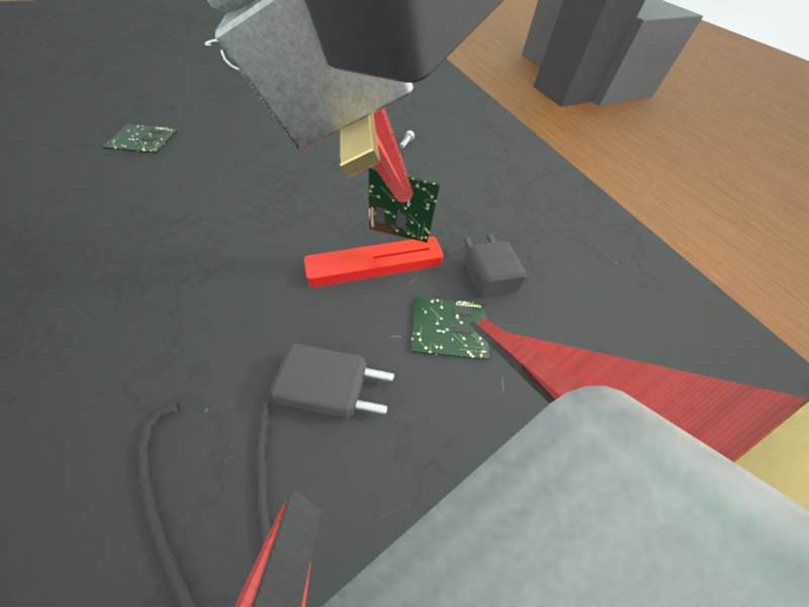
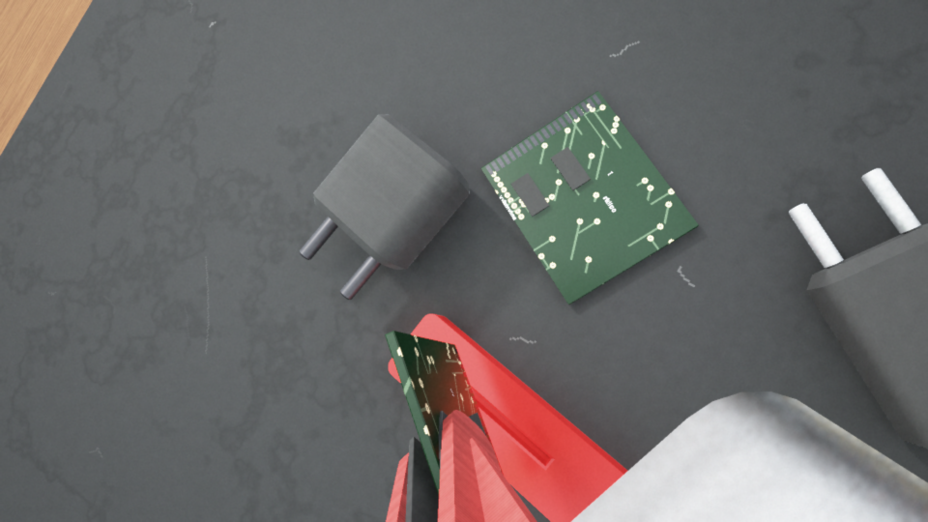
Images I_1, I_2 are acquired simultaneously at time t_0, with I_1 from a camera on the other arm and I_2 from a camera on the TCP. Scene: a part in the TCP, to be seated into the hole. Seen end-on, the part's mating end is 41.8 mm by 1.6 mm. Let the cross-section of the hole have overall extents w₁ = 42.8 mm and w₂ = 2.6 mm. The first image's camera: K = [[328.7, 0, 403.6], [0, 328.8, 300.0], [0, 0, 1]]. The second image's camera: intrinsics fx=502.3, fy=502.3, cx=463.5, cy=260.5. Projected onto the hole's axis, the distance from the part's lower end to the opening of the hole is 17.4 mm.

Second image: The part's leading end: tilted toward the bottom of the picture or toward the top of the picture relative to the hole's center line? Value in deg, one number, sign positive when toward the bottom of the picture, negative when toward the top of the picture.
3
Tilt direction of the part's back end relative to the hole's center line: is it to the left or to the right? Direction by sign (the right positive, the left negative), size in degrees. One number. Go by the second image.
3
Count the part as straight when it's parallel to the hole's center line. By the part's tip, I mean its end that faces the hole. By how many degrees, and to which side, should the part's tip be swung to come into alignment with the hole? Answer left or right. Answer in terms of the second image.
3 degrees, right
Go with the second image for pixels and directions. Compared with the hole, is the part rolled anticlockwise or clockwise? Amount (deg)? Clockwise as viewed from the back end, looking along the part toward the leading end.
29° clockwise
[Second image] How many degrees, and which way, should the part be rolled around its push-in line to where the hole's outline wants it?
29° counterclockwise.
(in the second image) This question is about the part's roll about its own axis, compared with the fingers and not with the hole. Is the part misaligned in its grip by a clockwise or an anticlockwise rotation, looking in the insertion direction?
Clockwise
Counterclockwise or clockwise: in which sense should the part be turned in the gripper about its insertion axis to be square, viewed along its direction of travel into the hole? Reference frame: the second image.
Counterclockwise
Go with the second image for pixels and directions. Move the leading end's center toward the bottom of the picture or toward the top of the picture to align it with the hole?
up
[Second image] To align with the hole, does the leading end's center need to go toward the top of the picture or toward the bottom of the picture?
up
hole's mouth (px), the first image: [401, 252]
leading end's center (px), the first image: [398, 235]
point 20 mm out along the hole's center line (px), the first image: [403, 232]
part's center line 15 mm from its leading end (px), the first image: [399, 219]
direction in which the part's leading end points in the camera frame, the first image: [-0.08, 0.51, 0.86]
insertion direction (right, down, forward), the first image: [-0.07, 0.58, 0.82]
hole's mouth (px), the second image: [485, 407]
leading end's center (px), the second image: [483, 428]
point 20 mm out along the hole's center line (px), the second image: [470, 419]
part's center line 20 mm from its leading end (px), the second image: [469, 440]
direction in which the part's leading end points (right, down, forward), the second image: [0.17, 0.20, 0.96]
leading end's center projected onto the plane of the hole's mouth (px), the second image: [495, 417]
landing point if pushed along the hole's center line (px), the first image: [397, 252]
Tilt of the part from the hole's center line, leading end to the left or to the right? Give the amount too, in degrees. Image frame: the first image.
1° left
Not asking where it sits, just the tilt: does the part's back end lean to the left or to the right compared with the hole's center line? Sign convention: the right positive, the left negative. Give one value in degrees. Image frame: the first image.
1
